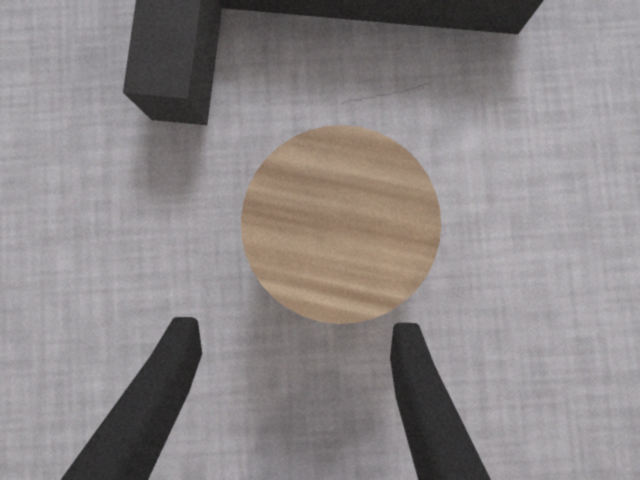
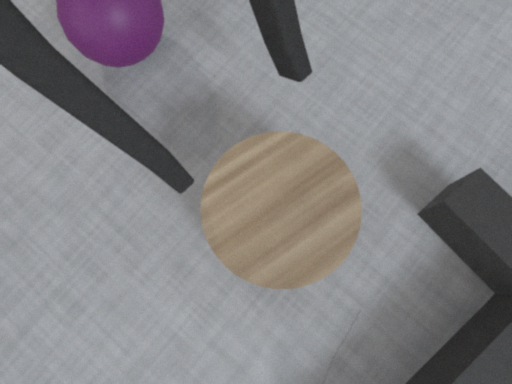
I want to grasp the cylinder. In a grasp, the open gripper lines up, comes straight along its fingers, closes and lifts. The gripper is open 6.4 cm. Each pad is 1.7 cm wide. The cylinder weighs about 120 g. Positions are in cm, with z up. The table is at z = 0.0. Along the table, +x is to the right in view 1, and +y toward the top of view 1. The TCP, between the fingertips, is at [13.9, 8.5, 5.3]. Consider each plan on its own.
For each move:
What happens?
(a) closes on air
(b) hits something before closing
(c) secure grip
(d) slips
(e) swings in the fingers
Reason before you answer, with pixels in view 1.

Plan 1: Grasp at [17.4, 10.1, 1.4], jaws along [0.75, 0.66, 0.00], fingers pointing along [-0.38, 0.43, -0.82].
Open fingertips: [327, 344] and [442, 241]
Their height above the table: 1.4 cm
Way in: clear.
The fingers overlap it by 1.7 cm from their tips.
They meet a corner or a slope.
That's too steep for friction to hold.
Answer: d

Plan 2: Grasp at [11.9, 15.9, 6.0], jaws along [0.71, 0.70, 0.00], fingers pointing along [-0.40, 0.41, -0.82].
Open fingertips: [167, 185] and [304, 54]
Their height above the table: 6.0 cm
Way in: clear.
Between the pads: nothing. They close 0.7 cm to the side of it.
Answer: a
